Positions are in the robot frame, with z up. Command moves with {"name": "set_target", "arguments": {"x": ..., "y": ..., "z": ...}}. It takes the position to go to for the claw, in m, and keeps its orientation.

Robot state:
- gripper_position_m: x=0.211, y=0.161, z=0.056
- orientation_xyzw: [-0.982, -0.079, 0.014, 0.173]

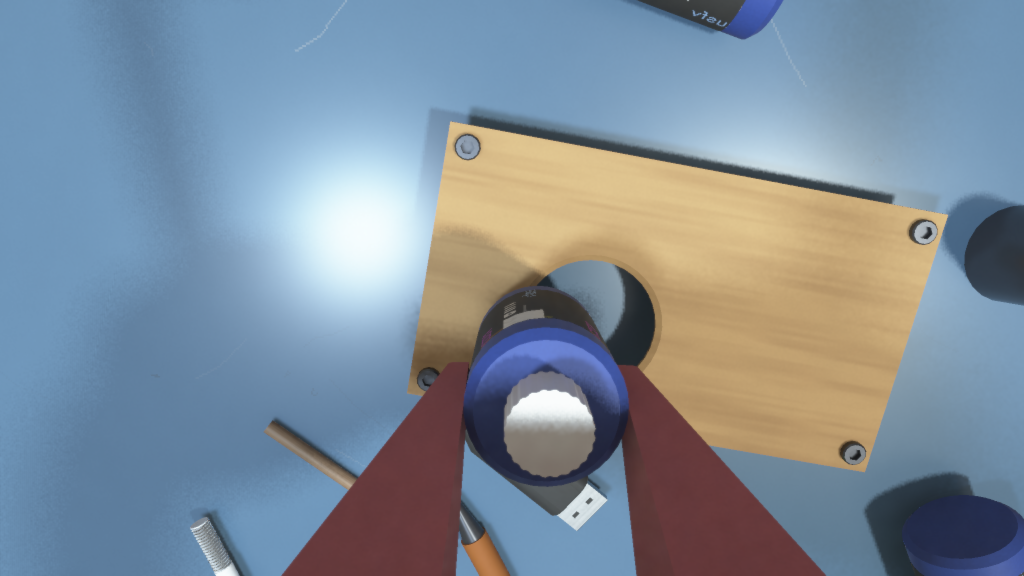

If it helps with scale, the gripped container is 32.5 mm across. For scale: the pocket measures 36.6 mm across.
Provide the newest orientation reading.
[-0.982, -0.079, 0.014, 0.173]

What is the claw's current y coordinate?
0.161 m
